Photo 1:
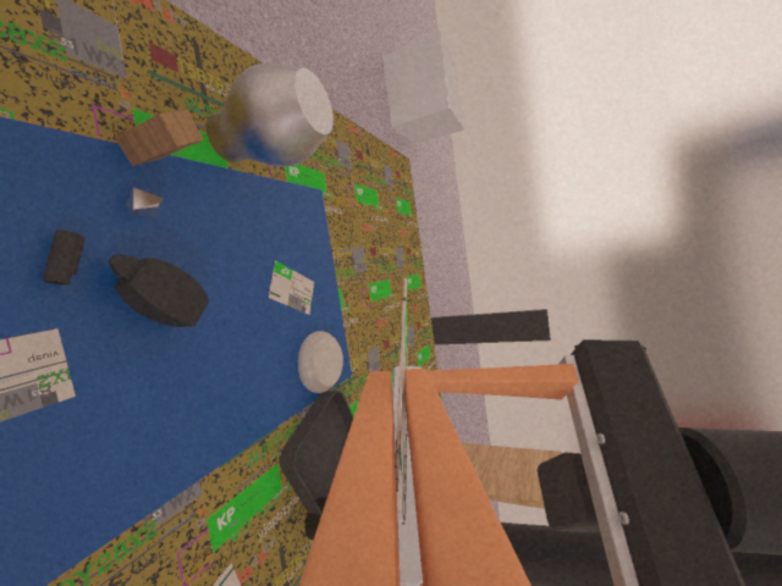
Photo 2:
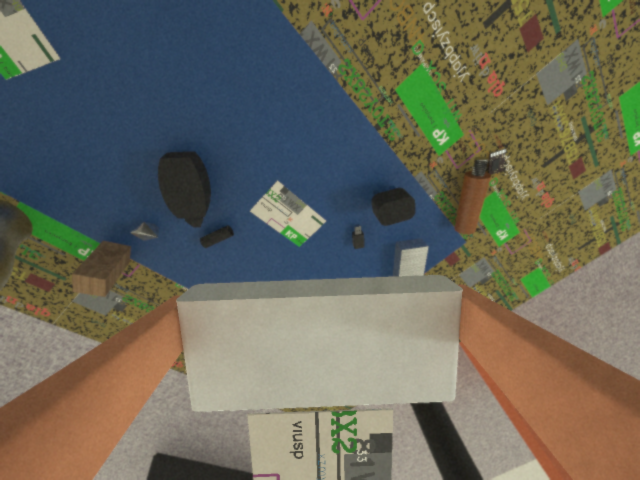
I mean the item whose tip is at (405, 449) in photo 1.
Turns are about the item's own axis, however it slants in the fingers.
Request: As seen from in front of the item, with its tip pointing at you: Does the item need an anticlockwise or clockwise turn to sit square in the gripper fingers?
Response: Clockwise
